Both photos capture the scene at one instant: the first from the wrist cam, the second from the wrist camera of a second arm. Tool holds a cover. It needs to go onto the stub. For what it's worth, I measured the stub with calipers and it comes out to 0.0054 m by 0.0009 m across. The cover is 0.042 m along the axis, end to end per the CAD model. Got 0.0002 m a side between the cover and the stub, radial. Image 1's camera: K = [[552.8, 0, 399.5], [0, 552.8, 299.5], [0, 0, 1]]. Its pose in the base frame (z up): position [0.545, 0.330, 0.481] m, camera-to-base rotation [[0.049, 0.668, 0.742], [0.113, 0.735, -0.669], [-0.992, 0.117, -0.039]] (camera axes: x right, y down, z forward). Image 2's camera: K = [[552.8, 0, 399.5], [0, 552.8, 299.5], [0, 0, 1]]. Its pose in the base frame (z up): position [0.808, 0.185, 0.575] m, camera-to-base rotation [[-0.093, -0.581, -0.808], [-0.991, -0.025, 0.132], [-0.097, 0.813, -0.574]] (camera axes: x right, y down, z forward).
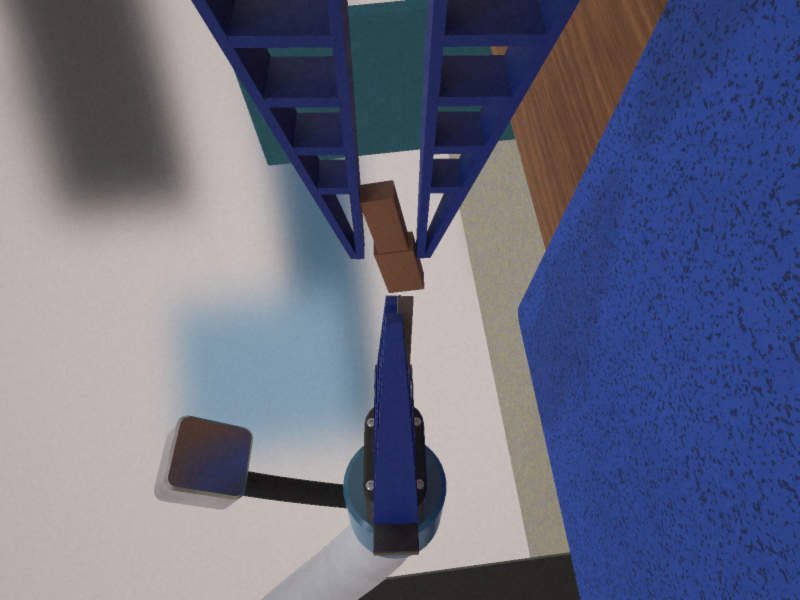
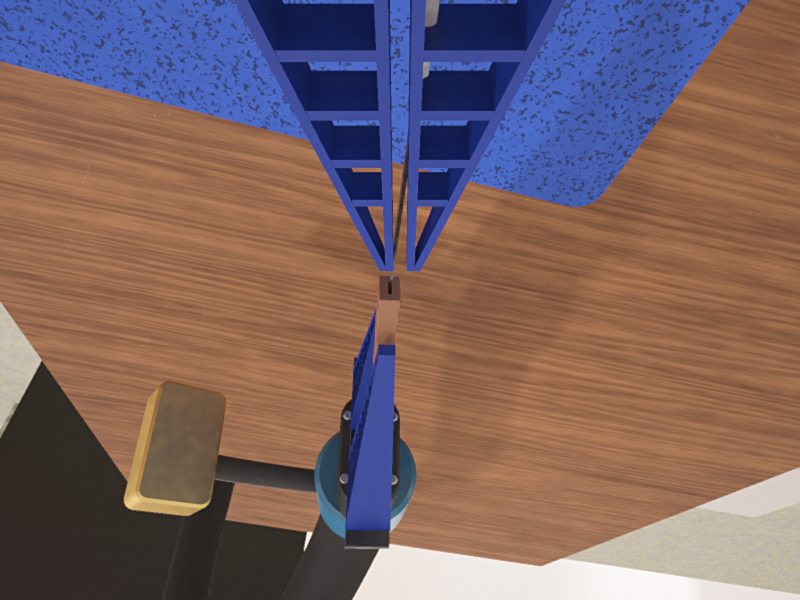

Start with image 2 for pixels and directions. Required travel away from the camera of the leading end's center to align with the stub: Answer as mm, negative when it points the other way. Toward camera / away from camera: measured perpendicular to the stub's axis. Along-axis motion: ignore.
-0.1

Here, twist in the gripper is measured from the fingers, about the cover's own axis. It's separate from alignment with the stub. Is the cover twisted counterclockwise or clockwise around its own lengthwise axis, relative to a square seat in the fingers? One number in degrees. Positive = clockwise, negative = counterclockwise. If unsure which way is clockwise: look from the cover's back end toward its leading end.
0

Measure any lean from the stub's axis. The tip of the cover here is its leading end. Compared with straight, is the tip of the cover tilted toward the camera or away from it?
The tip is tilted 11° away from the camera.

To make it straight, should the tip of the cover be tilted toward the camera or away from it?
The tip should be tilted 11° toward the camera.

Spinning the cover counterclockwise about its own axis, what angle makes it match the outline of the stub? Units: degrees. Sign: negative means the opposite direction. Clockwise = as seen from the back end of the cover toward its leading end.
0

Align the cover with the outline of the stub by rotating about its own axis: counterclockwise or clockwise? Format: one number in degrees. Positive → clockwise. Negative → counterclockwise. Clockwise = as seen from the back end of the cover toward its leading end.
0
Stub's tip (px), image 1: (405, 296)
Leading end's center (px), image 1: (406, 282)
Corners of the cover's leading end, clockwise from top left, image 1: (388, 275), (423, 271), (424, 289), (388, 293)
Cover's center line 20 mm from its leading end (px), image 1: (393, 244)
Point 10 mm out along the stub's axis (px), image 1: (405, 279)
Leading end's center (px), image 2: (389, 287)
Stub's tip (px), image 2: (391, 272)
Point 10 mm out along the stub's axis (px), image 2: (388, 291)
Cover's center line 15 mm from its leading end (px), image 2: (386, 319)
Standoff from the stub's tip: 8.3 mm
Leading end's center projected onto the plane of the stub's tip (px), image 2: (391, 272)
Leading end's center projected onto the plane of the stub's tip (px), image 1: (405, 296)
